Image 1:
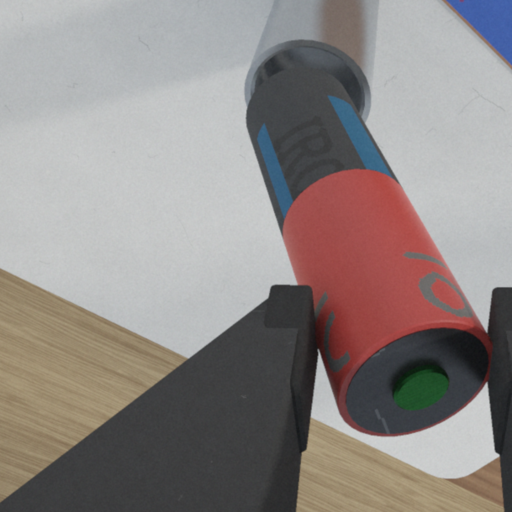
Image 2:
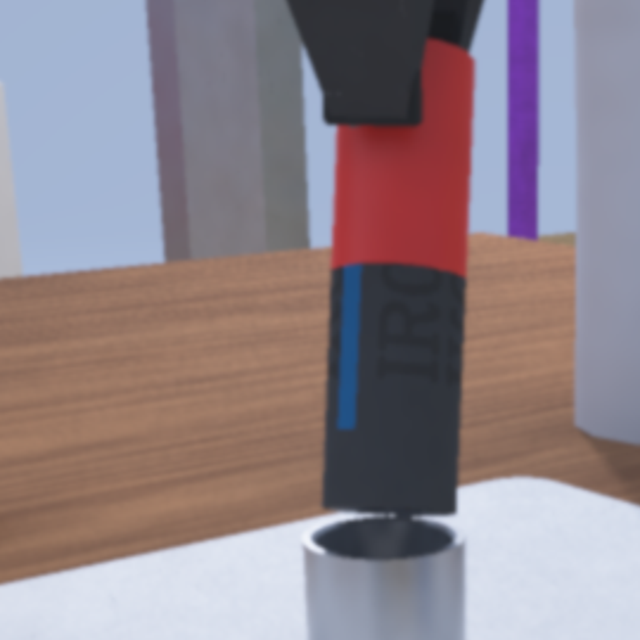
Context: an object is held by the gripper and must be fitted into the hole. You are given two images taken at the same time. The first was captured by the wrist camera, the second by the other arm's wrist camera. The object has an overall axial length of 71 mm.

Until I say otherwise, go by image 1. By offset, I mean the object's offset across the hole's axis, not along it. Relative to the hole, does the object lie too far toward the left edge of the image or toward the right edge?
It lies too far toward the left edge.
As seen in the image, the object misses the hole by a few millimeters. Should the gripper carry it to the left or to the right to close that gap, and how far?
To the right, 1.0 mm
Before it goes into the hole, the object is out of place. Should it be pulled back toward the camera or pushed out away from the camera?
Pulled back
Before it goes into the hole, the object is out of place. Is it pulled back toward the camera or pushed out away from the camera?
Pushed out
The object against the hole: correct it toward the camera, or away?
toward the camera
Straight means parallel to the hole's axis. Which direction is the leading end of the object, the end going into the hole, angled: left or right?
left
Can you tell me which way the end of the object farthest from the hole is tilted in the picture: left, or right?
Right
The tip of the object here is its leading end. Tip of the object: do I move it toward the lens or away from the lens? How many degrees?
Toward the lens, 6°
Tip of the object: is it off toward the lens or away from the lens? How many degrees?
Away from the lens, 6°
